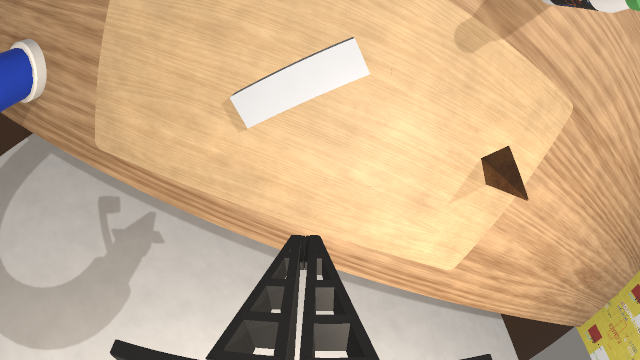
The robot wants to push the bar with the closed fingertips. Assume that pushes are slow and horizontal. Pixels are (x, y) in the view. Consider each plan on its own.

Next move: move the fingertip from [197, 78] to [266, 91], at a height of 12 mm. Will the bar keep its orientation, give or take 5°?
No

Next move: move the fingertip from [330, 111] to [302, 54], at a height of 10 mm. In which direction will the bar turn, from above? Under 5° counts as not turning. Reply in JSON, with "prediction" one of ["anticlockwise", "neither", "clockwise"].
{"prediction": "anticlockwise"}

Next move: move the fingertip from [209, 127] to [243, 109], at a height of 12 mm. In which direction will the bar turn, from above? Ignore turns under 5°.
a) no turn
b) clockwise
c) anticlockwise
a

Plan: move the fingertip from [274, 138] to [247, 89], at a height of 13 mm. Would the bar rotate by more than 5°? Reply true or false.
true

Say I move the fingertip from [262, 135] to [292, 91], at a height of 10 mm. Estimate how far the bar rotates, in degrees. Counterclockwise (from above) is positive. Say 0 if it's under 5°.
-16

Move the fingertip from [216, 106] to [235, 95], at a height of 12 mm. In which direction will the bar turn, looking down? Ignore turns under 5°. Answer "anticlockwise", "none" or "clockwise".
none
